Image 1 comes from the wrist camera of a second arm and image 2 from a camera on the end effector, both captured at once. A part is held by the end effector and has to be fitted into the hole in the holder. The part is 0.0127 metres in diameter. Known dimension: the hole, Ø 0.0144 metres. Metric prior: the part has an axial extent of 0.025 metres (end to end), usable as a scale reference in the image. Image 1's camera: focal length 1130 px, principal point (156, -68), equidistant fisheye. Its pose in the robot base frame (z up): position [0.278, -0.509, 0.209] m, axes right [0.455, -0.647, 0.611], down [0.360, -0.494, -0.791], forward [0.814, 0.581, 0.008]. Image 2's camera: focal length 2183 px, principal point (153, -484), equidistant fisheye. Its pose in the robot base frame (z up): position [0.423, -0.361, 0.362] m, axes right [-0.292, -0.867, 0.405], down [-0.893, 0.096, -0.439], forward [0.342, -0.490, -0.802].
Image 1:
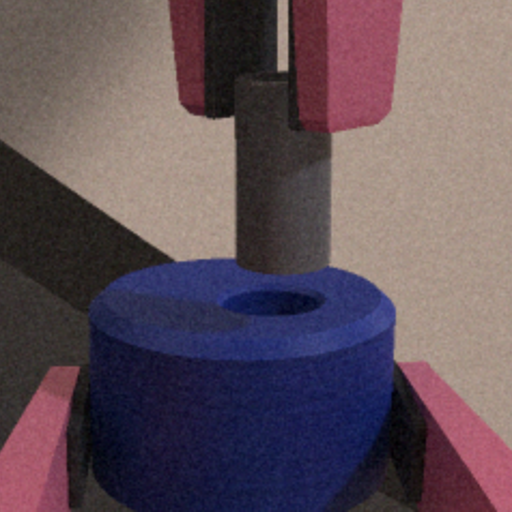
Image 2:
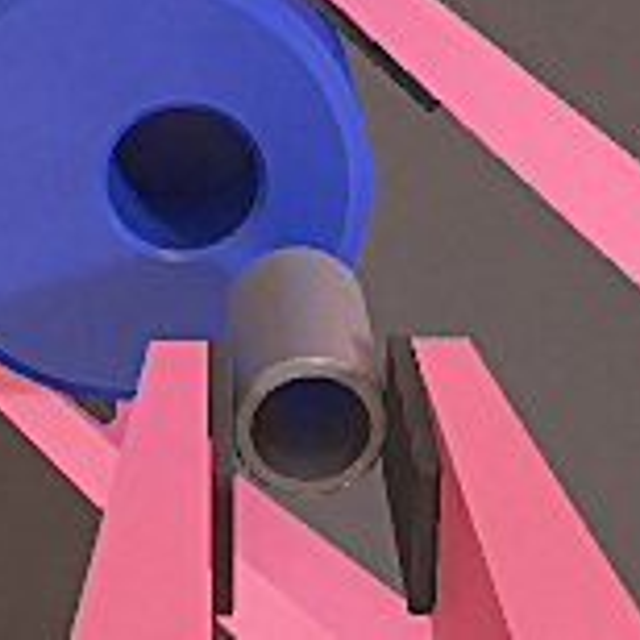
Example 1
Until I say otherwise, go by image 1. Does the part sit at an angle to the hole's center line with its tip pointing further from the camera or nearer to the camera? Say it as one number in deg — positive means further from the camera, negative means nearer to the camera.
+1
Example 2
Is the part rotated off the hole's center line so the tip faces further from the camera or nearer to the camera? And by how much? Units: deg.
1 degree further
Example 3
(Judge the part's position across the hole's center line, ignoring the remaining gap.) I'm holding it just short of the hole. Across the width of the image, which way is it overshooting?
To the right.
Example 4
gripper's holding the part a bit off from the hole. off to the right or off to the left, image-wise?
to the right
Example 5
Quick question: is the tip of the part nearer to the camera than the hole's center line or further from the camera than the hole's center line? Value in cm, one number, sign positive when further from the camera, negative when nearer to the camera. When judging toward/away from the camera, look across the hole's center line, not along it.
-1.37
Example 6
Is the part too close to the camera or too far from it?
Too close
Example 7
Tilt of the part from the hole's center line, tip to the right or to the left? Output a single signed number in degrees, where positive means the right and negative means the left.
0
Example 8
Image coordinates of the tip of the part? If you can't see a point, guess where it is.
(282, 260)
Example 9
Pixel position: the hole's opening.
(271, 299)
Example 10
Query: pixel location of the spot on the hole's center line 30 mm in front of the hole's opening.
(273, 99)
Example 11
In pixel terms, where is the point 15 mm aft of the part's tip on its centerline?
(283, 151)
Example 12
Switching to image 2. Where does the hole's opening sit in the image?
(182, 182)
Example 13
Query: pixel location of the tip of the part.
(294, 311)
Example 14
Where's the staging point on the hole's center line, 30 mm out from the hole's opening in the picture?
(179, 296)
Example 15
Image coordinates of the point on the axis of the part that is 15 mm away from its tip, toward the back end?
(303, 378)
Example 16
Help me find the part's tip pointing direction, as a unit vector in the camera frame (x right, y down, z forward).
[0.01, -0.03, 1.00]
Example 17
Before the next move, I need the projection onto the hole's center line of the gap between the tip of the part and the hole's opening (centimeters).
0.98
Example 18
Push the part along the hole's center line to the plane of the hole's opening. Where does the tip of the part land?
(289, 274)
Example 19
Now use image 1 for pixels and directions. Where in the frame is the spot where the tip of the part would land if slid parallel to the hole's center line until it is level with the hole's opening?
(281, 329)
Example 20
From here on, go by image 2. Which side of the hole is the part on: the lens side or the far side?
the far side
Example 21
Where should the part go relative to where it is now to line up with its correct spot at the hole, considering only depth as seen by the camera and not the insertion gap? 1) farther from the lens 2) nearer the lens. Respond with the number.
2
